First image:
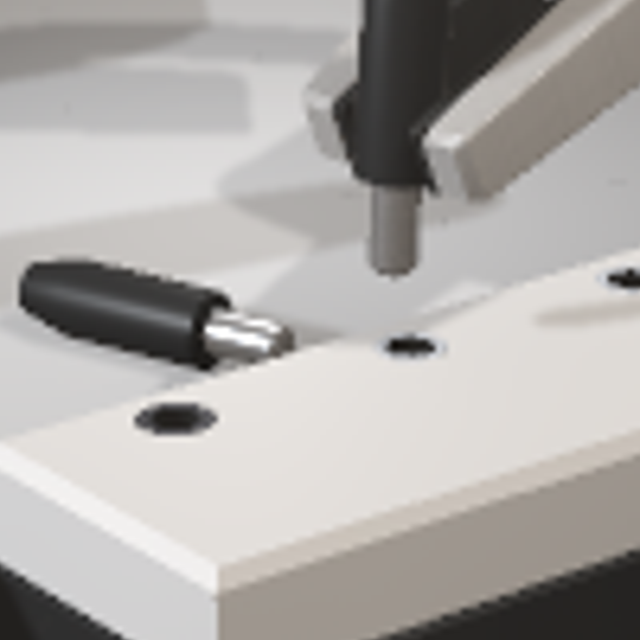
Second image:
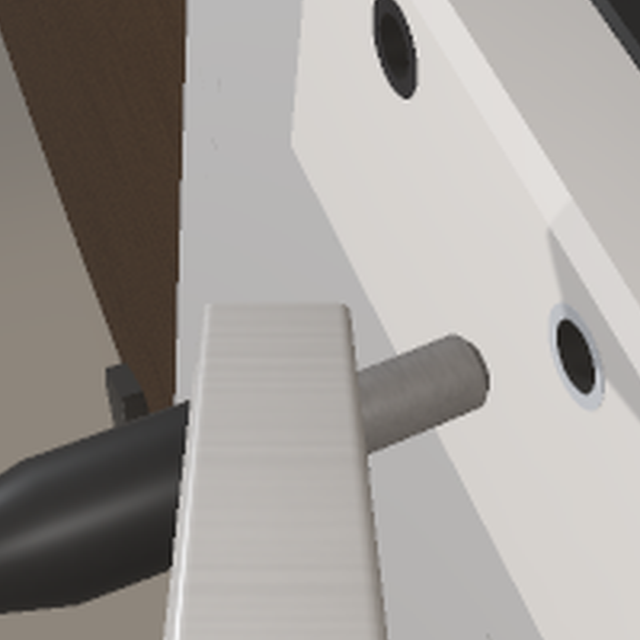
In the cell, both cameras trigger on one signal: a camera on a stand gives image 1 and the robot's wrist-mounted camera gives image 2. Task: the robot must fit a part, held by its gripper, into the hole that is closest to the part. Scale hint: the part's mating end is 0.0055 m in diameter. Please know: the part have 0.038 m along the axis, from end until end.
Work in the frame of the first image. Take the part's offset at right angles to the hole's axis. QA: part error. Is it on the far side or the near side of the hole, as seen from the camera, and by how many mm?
Far side, 2 mm
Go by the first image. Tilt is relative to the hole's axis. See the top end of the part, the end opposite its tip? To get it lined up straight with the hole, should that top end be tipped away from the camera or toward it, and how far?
Toward the camera, 4 degrees.
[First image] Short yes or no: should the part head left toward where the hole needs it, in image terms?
No
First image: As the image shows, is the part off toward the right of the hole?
No
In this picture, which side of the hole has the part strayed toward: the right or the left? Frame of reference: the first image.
It has strayed toward the left.
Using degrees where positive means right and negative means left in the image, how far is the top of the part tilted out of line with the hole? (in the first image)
4°
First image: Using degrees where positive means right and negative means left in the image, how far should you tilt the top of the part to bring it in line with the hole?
-4°
